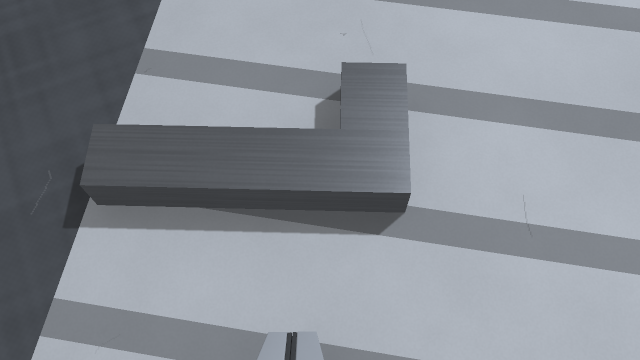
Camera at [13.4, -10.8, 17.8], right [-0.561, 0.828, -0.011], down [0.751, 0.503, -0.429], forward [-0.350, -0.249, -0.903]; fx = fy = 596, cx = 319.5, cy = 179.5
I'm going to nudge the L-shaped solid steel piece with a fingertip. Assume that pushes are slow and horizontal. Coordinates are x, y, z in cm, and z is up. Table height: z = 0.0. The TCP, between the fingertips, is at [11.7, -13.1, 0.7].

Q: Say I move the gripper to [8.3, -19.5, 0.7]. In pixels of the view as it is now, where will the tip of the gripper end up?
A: [192, 154]

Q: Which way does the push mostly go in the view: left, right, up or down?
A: up

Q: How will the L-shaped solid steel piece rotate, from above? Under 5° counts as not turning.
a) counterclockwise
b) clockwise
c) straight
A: b
